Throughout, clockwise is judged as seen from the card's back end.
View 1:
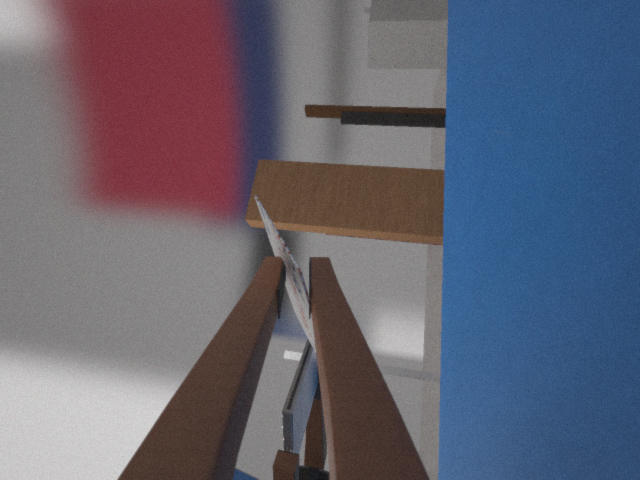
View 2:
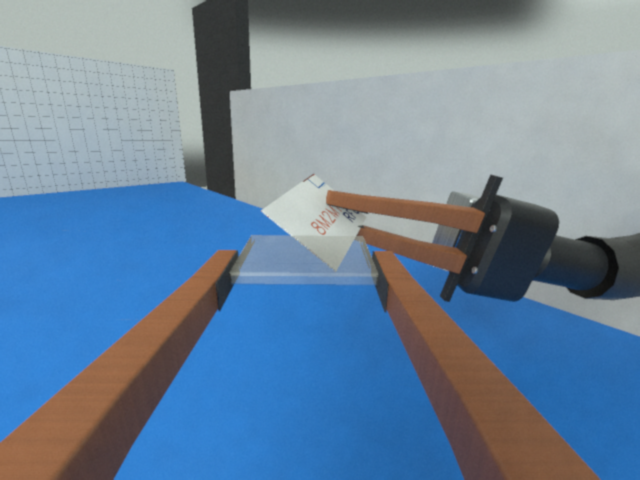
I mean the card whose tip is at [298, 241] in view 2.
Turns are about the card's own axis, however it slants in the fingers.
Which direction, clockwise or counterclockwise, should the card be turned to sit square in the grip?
Clockwise

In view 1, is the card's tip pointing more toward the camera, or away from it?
Away

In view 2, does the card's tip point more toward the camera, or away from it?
Toward
